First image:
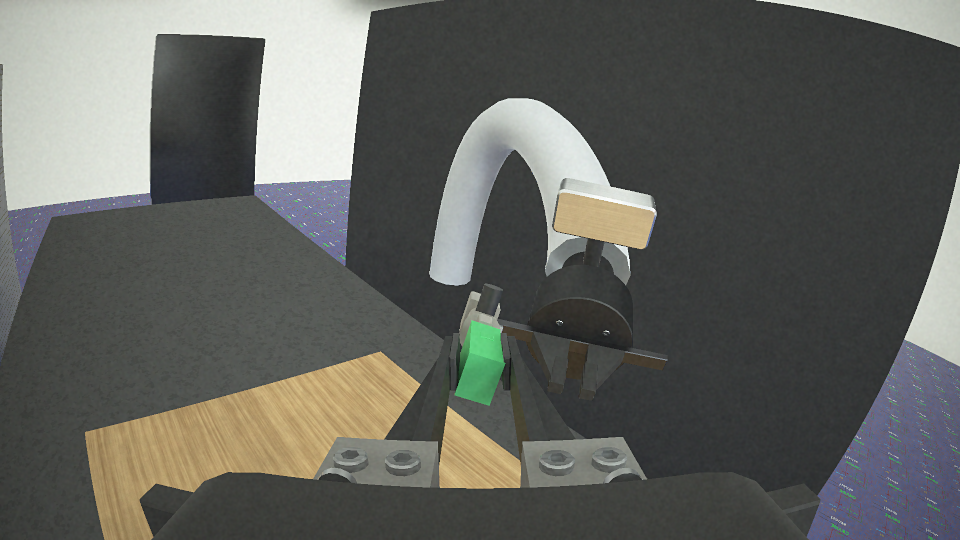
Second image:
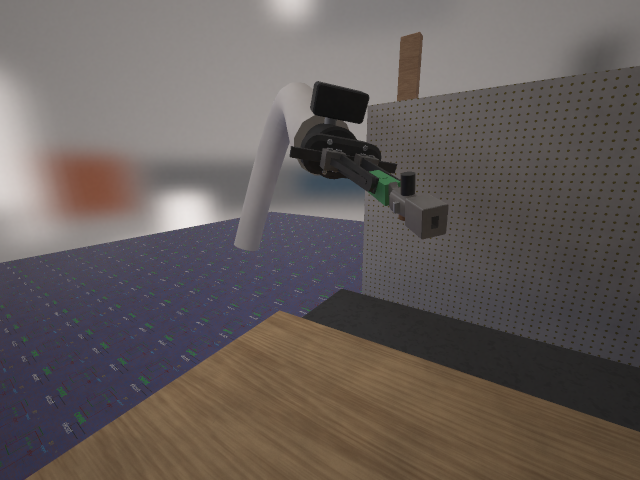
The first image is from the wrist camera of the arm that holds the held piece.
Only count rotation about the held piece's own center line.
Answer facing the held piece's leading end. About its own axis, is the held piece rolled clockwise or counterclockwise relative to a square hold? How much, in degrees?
Counterclockwise, 18 degrees
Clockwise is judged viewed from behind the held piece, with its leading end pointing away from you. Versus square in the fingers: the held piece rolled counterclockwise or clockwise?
Clockwise
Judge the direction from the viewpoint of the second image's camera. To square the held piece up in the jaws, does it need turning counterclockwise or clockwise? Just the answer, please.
Clockwise
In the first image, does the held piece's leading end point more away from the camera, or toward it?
Away
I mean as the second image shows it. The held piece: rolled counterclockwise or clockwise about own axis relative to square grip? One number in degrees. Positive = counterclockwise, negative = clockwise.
18
